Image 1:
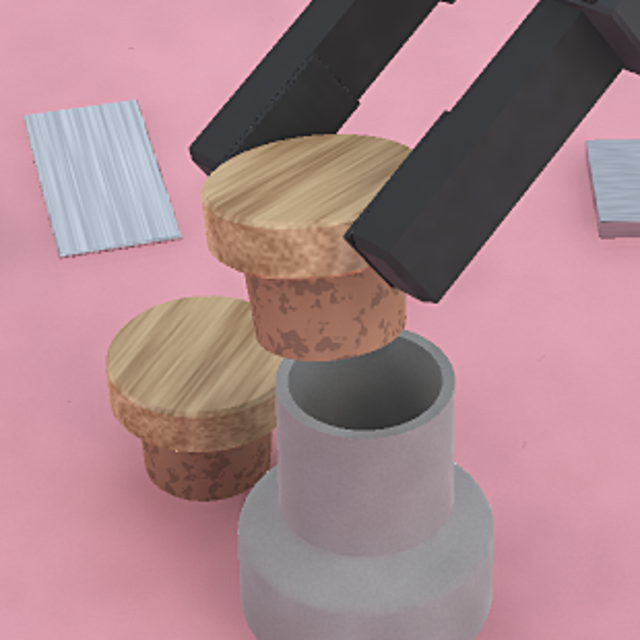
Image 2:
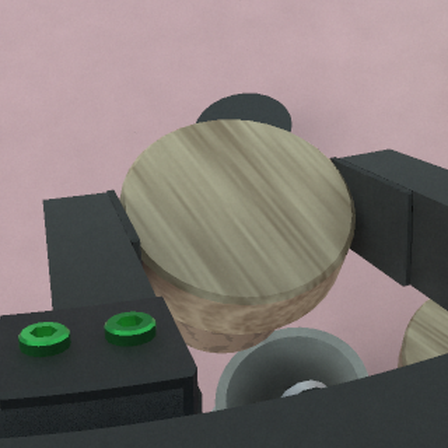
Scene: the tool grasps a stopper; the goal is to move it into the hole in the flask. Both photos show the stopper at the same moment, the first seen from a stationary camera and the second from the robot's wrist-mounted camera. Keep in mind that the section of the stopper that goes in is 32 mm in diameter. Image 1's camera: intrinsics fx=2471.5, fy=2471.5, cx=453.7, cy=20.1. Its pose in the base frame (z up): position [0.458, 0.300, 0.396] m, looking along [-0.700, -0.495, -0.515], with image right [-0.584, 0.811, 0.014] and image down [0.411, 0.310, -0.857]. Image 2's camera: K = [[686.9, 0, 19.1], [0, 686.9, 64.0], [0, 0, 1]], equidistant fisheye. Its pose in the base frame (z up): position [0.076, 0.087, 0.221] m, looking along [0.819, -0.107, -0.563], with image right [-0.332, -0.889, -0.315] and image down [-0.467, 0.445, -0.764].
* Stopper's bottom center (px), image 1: (331, 326)
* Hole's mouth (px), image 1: (365, 379)
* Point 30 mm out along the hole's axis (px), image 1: (364, 265)
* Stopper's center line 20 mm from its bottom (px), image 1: (321, 234)
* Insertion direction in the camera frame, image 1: [-0.01, 0.86, 0.51]
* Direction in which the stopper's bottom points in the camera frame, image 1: [0.08, 0.94, 0.33]
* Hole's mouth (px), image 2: (292, 394)
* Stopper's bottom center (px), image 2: (219, 293)
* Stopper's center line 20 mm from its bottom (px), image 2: (231, 239)
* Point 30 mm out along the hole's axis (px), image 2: (292, 338)
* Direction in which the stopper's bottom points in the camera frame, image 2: [0.10, 0.78, 0.62]
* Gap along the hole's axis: 29.3 mm
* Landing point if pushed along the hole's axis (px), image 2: (230, 353)
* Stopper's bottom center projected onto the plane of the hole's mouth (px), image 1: (332, 439)
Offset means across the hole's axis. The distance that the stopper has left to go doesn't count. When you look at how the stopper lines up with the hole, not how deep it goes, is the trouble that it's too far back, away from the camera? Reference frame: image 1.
No
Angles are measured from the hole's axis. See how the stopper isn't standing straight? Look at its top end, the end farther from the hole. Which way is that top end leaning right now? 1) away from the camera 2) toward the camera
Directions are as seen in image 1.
1
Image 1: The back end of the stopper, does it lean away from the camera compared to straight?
Yes
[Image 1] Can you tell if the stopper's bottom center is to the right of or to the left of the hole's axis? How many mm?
6.9 mm left
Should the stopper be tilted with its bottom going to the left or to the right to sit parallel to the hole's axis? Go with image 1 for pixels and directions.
Left
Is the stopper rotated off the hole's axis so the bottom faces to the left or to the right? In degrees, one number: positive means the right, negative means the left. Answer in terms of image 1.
5
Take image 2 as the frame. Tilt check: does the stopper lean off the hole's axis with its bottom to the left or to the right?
Left
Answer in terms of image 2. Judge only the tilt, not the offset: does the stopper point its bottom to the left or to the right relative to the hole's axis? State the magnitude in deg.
13° left
